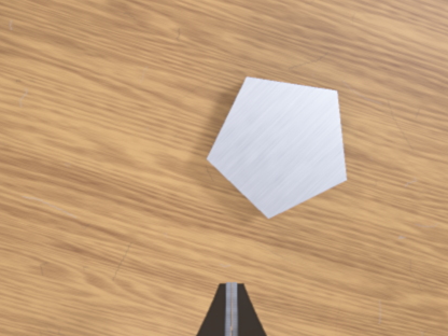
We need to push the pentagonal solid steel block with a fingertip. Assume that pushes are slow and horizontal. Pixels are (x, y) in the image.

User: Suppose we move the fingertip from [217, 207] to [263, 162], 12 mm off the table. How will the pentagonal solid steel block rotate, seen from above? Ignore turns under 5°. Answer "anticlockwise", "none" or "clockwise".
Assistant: none
